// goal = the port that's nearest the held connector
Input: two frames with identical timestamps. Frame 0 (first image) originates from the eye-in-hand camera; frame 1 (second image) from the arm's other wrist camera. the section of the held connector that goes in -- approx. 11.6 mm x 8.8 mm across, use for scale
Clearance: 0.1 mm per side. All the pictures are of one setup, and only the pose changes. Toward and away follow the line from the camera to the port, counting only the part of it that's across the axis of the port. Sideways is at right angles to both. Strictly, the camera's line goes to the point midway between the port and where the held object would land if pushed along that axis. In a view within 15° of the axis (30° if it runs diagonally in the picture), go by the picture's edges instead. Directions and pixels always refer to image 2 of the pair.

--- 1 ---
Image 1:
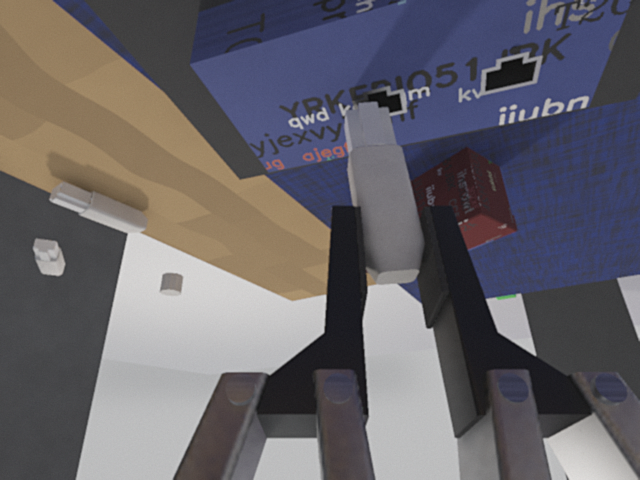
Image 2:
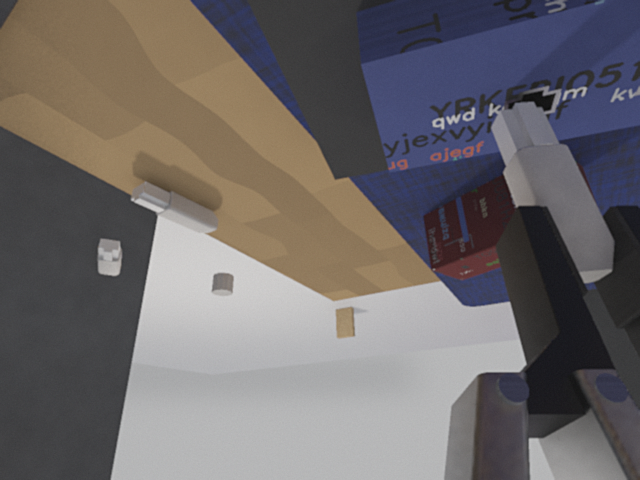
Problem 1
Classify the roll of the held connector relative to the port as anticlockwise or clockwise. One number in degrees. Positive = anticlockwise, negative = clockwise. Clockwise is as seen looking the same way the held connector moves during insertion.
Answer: -17

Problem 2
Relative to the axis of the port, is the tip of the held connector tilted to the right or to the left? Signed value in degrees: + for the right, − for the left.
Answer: -5

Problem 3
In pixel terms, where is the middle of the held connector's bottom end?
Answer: (515, 117)

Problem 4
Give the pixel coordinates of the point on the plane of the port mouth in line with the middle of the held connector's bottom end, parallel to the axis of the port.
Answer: (513, 110)

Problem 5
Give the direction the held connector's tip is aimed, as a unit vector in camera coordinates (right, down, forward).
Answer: [-0.09, -0.88, 0.47]

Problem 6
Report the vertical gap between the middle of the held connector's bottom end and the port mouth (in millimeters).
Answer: 2.5

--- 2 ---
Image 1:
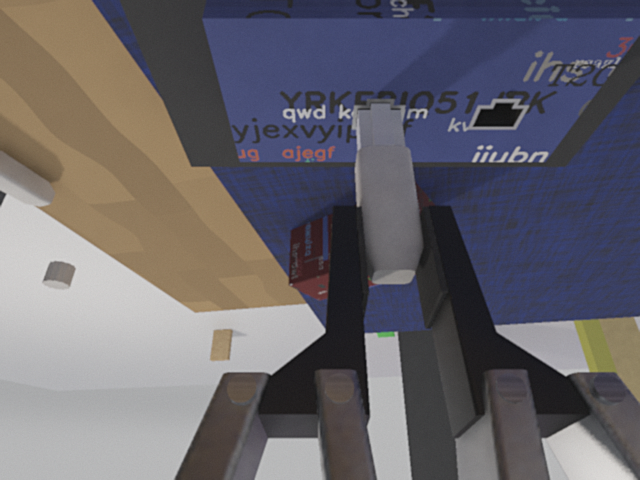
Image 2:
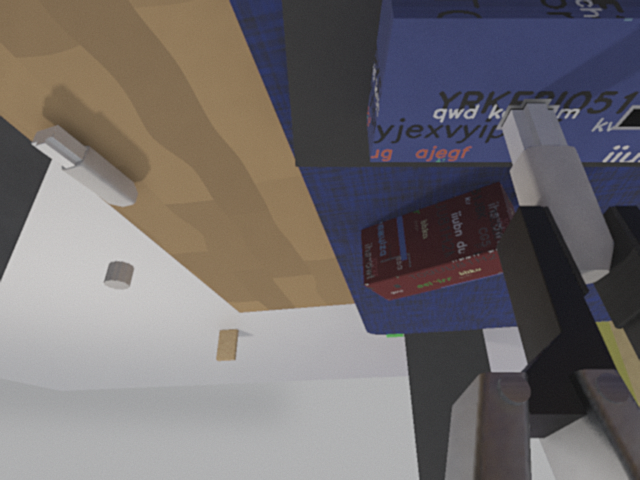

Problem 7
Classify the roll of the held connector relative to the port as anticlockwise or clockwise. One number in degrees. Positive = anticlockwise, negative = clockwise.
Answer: 0

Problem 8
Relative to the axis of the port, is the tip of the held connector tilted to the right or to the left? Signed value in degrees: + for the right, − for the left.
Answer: 0

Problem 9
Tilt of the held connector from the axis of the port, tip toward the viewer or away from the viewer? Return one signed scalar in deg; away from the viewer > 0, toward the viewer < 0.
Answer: 0

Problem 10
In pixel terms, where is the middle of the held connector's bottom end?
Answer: (526, 118)

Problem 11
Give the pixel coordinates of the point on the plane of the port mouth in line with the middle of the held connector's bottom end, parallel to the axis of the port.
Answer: (526, 117)

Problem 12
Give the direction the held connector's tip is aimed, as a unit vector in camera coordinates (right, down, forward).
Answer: [0.00, -0.87, 0.49]

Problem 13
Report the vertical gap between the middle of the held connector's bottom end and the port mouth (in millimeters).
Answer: 0.2
